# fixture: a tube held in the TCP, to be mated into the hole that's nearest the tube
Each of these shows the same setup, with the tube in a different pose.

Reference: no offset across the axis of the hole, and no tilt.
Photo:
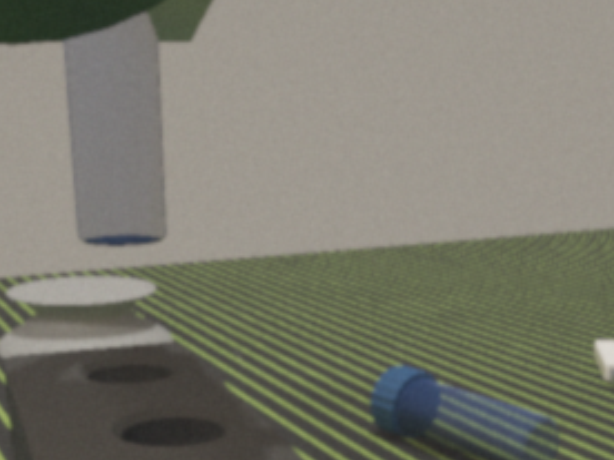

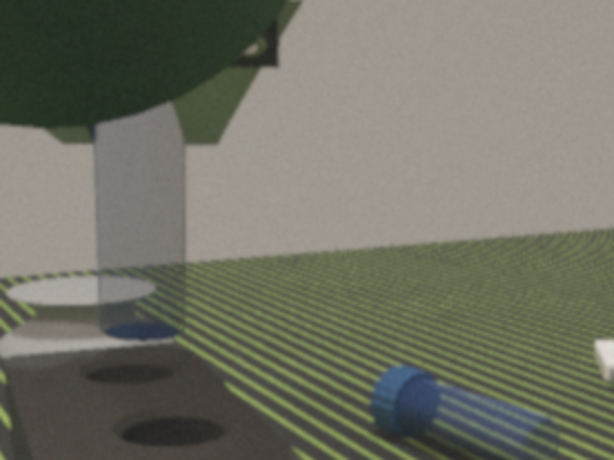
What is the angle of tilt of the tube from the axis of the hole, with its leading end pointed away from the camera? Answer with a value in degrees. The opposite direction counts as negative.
0.5

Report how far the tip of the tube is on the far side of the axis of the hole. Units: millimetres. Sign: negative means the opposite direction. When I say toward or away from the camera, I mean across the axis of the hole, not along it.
-1.1

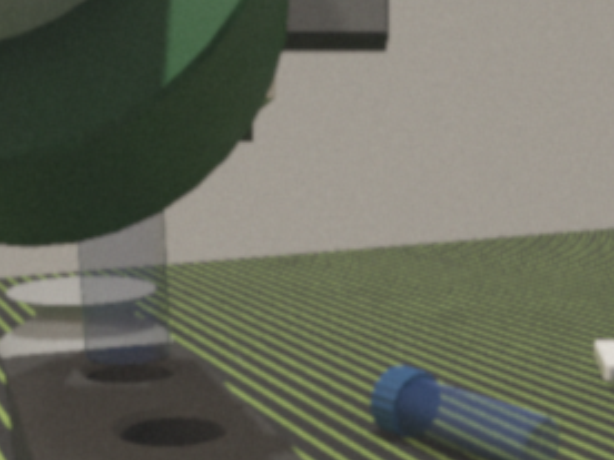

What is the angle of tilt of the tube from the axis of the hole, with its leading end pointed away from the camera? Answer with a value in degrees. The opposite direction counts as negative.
0.1

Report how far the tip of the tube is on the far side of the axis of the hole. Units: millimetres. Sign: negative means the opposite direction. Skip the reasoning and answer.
-0.1
